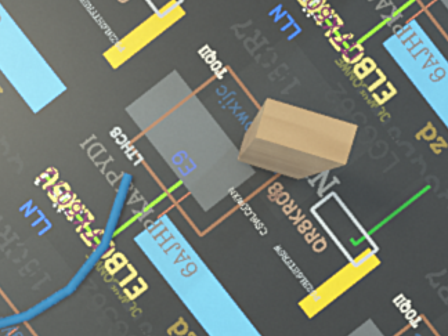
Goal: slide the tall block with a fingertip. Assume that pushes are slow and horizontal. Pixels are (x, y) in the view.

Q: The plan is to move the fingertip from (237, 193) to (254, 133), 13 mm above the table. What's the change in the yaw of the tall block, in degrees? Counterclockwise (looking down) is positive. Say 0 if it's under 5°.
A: -40
